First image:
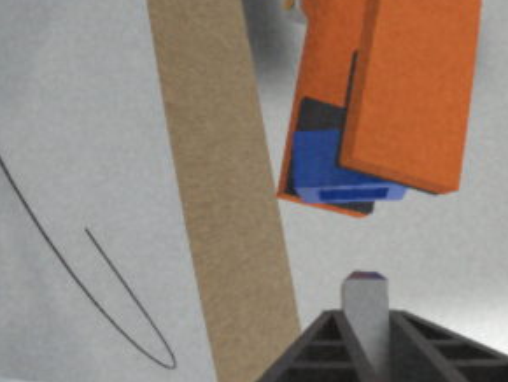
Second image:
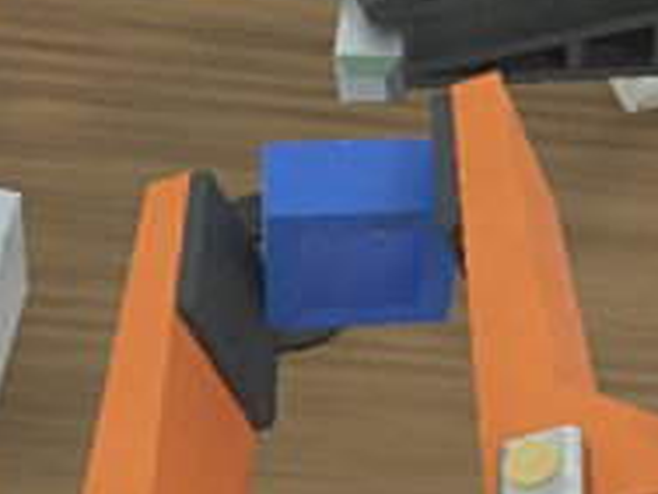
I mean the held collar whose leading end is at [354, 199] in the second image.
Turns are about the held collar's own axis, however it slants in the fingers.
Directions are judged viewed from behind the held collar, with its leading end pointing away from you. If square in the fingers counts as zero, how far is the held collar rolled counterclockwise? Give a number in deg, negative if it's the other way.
-24.0
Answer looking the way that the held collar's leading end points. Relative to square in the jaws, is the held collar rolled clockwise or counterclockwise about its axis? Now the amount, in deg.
24.0° clockwise
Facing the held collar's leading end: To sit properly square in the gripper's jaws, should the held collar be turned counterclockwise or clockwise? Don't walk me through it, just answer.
Clockwise
